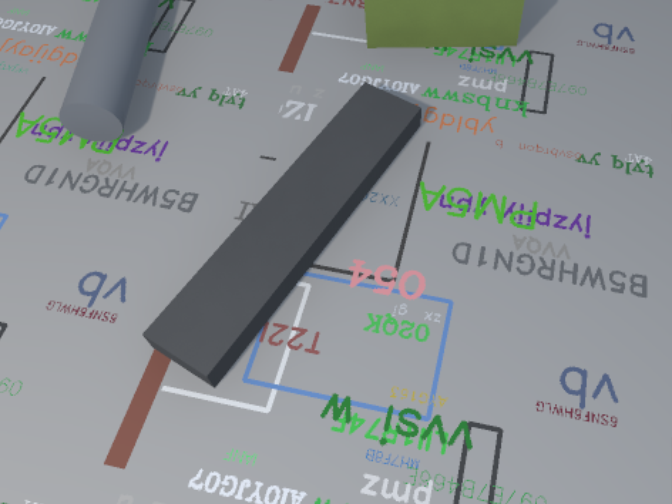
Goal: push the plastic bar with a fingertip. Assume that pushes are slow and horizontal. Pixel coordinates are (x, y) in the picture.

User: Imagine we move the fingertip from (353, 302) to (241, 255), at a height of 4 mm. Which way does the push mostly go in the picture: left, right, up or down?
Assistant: left

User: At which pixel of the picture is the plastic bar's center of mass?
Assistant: (298, 216)

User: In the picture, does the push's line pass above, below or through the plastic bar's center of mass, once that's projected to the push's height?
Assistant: Below it

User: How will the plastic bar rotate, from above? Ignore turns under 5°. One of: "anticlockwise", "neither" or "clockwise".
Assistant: clockwise
